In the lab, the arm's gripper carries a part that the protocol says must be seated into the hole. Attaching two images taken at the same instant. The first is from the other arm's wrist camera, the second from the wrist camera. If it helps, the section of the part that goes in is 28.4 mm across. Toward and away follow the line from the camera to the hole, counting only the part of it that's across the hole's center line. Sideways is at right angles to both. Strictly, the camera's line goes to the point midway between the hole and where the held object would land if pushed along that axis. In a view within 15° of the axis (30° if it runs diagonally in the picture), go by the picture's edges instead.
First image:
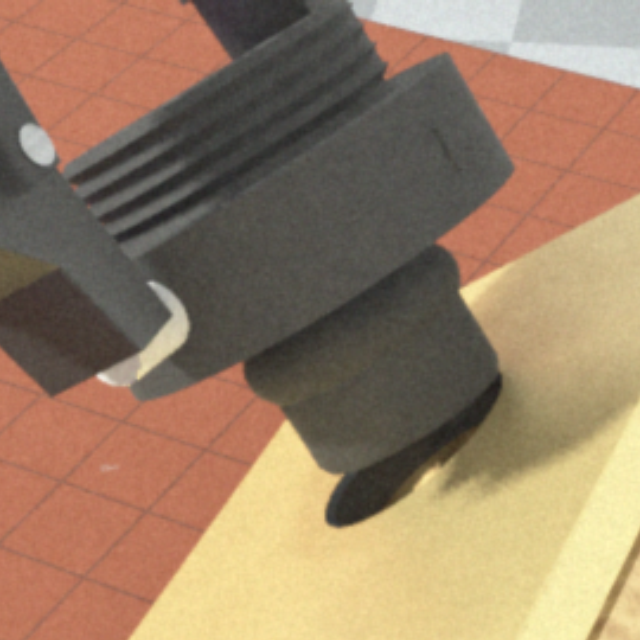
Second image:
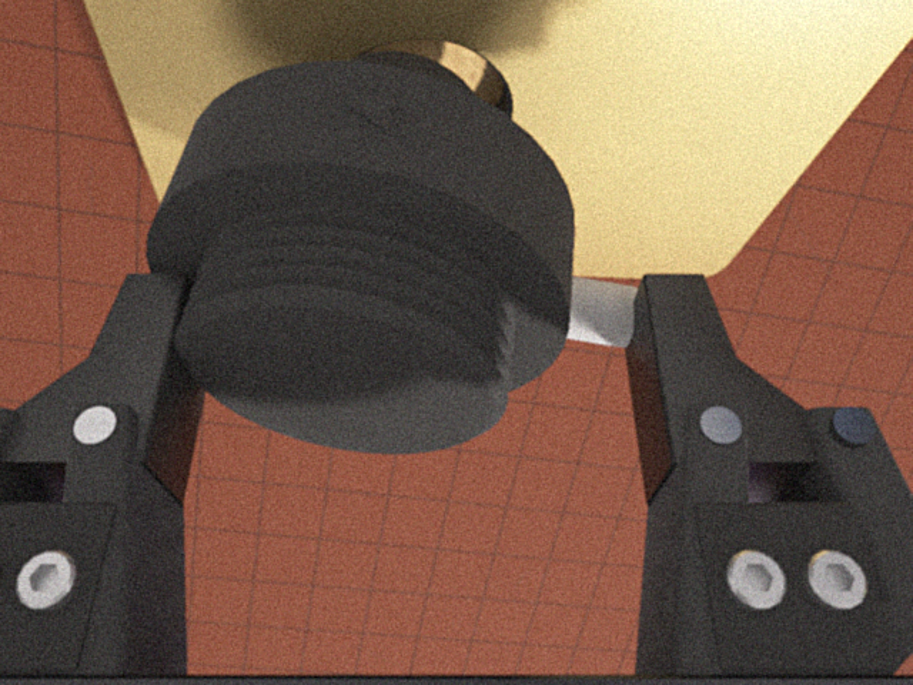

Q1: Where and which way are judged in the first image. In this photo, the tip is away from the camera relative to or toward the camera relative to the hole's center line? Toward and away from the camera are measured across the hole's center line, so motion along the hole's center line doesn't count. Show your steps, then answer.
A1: The first image: tip at [412, 418], hole at [412, 446]
The second image: tip at [403, 120], hole at [421, 112]
Let g be the gap along the axis, d the offset away from the first image's camera, and s the offset to the right in the first image
s ≈ 2.5 mm
In the first image it looks 2.8 mm out along the axis: 0.96 g + 0.29 d = 2.8
In the second image it looks -2.9 mm across the axis (right is positive): -0.77 d - 0.64 s = -2.9
Solving: g = 2.4 mm, d = 1.7 mm
Final answer: away
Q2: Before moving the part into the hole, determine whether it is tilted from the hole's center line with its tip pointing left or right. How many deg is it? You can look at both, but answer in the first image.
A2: left, 9 degrees
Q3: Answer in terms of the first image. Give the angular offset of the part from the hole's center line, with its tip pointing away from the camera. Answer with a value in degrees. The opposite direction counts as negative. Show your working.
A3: If it were straight, the part would be seen about 74° from end-on
It's seen about 78° from end-on
Its rear end leans 78 - 74 = 4° away from the camera, so its tip points toward the camera
Final answer: -4
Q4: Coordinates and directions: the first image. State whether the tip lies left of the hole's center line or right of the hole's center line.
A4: right
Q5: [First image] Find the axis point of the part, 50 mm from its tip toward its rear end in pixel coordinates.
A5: [203, 87]
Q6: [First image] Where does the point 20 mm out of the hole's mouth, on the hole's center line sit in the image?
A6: [314, 335]
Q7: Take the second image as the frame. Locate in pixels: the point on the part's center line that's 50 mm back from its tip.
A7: [342, 387]
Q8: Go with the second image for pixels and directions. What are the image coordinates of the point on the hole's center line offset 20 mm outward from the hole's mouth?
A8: [422, 210]
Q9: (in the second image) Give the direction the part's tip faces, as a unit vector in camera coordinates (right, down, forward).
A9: [0.13, -0.85, 0.51]
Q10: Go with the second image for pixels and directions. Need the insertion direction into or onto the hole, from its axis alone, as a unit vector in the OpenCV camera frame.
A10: [-0.03, -0.89, 0.45]
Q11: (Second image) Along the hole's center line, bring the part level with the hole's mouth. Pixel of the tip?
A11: [403, 108]
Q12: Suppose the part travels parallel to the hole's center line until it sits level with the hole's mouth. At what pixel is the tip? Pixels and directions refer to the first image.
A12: [424, 431]
